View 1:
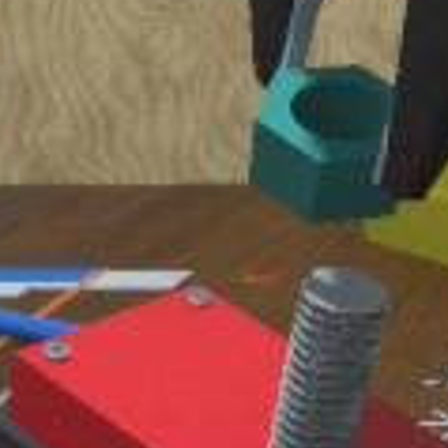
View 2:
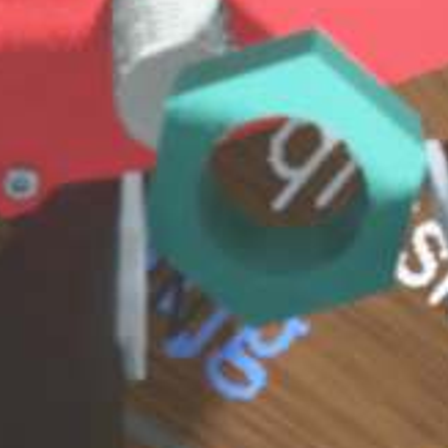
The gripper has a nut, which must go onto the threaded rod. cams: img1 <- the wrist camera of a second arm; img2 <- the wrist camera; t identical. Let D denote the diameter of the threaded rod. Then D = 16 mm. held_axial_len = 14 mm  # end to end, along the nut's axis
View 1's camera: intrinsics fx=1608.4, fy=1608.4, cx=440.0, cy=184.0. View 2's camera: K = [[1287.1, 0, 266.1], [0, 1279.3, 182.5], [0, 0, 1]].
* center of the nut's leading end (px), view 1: (330, 173)
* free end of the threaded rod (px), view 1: (346, 288)
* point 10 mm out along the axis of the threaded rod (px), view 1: (357, 237)
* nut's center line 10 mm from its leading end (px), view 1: (337, 128)
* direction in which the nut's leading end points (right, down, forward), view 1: [-0.16, 0.77, 0.62]
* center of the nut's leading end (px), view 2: (286, 155)
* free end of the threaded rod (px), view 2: (180, 99)
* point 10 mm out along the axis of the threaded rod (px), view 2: (186, 137)
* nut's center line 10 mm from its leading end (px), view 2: (283, 185)
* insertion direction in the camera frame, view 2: [-0.12, -0.48, 0.87]
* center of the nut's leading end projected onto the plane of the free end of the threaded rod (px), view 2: (267, 89)
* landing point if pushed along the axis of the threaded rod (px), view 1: (312, 259)
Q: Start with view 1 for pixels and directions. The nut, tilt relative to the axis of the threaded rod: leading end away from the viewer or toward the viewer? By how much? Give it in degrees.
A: away, 14 deg
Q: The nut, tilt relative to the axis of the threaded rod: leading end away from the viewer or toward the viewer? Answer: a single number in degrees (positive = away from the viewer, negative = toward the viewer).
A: +14
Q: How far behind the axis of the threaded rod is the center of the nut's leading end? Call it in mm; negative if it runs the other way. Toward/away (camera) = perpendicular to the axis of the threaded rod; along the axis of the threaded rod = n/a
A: +7.9
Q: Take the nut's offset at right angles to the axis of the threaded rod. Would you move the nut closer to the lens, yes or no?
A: Yes
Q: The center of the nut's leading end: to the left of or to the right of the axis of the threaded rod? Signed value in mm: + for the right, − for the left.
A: -6.8
